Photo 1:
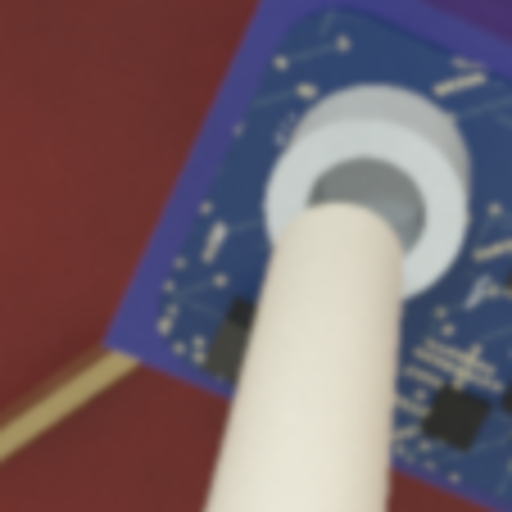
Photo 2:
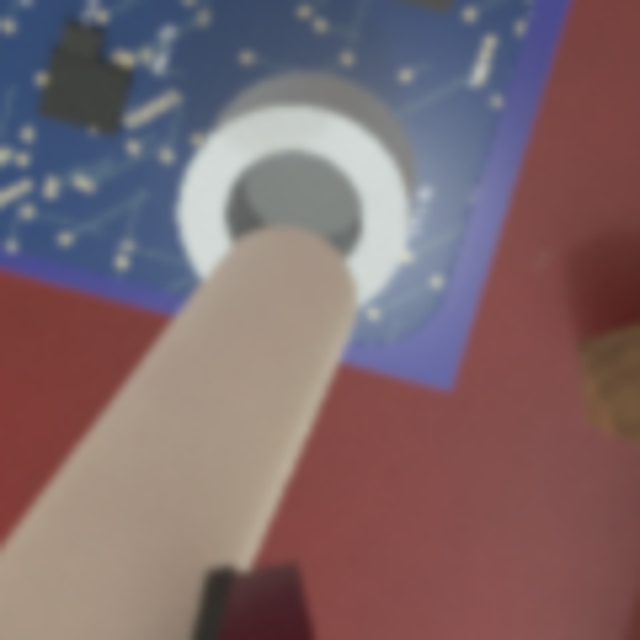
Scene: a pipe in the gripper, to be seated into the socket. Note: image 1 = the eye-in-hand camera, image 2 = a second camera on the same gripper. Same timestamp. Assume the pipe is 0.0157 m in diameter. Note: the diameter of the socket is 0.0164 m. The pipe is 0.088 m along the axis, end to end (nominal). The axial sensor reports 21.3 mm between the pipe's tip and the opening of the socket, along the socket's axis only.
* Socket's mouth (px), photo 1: (366, 213)
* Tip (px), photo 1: (338, 262)
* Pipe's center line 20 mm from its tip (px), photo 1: (324, 346)
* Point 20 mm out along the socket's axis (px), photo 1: (349, 272)
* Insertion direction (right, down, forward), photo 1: [-0.05, -0.31, 0.95]
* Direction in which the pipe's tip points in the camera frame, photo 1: [-0.09, -0.38, 0.92]
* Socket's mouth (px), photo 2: (294, 216)
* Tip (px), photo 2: (283, 298)
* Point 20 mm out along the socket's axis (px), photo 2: (272, 278)
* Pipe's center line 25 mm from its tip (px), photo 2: (234, 384)
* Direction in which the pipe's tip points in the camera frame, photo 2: [0.07, -0.17, 0.98]
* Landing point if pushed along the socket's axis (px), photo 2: (306, 230)
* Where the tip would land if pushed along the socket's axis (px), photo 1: (358, 200)

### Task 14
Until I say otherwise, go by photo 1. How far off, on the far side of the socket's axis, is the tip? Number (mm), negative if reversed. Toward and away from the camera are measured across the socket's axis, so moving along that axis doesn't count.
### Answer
-1.6

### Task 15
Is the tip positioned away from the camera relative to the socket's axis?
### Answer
No

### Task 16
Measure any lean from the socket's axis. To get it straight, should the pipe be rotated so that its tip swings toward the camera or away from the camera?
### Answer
Away from the camera

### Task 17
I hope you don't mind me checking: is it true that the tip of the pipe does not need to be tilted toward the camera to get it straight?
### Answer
Yes

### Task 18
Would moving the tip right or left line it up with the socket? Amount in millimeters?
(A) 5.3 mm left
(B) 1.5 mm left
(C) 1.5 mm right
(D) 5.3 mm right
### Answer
C

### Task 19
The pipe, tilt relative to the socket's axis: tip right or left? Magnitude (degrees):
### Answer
3.6° left

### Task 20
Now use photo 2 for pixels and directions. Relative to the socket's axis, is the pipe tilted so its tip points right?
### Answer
Yes

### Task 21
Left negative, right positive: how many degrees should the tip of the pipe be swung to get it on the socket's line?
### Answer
-4.2°

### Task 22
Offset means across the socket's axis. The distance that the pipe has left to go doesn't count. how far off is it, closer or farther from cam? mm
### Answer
farther, 1.2 mm

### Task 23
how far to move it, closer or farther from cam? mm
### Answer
closer, 1.2 mm

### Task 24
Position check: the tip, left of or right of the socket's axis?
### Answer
Right
